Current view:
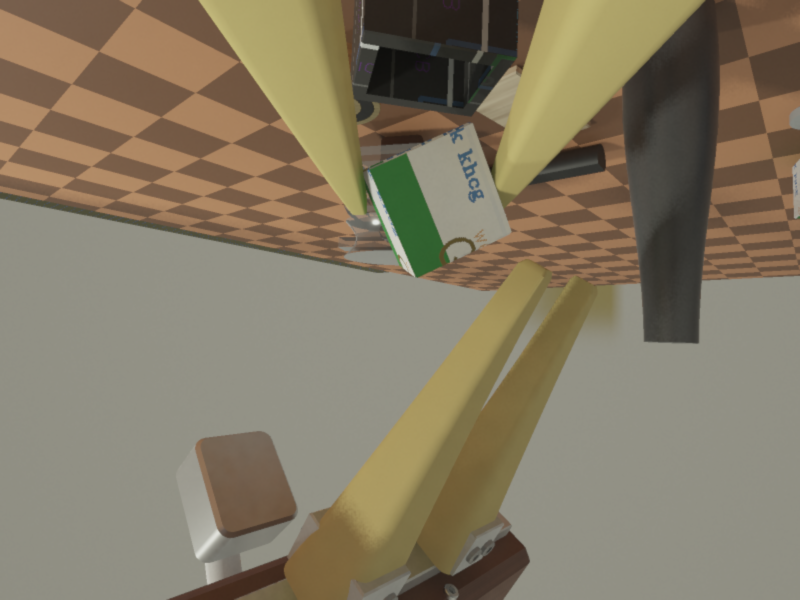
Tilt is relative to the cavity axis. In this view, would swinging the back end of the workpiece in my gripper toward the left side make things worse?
No
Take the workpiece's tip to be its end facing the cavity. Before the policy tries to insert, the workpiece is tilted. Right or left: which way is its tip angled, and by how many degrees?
Left, 25.0 degrees
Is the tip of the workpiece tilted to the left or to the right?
The tip is tilted to the left.
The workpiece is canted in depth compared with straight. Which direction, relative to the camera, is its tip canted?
Toward the camera
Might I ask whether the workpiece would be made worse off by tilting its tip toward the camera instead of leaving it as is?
Yes
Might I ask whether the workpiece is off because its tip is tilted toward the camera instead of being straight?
Yes
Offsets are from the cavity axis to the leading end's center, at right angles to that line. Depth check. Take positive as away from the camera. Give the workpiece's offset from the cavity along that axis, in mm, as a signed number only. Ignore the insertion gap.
+1.1
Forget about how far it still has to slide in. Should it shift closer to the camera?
Yes
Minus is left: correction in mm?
3.2 mm
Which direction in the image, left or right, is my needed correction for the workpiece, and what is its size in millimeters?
Right, 3.2 mm
